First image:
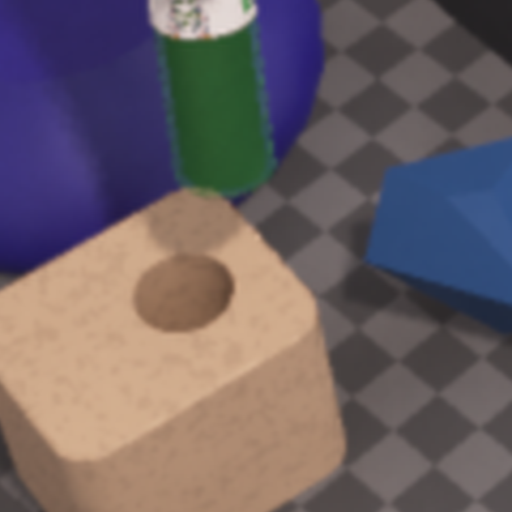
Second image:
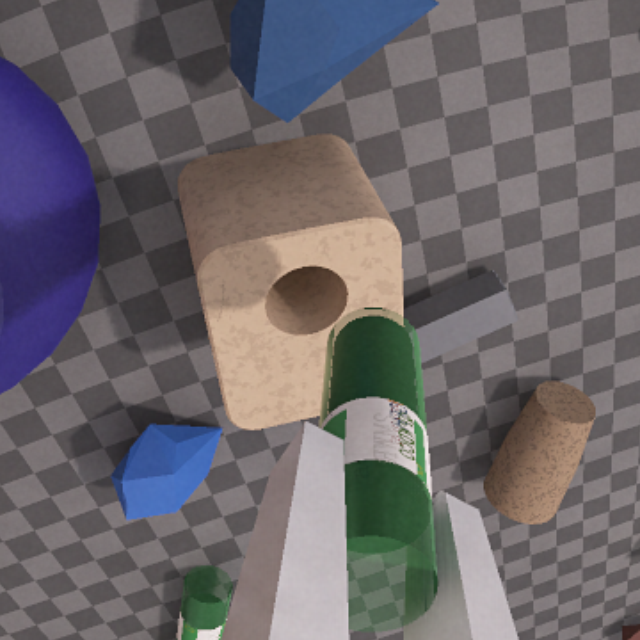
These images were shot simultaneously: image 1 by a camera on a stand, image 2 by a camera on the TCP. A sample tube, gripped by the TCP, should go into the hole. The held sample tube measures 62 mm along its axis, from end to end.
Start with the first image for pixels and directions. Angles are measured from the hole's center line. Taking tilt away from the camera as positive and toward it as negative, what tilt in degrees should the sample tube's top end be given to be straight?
-17.8°
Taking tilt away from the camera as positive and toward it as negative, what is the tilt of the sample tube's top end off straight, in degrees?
+17.8°
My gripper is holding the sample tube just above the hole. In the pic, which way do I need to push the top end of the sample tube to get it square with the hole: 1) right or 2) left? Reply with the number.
2
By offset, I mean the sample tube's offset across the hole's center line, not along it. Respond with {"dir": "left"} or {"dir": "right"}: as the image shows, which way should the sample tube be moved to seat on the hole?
{"dir": "left"}
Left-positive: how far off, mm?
-11.7 mm
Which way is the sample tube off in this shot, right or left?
It's off to the right.
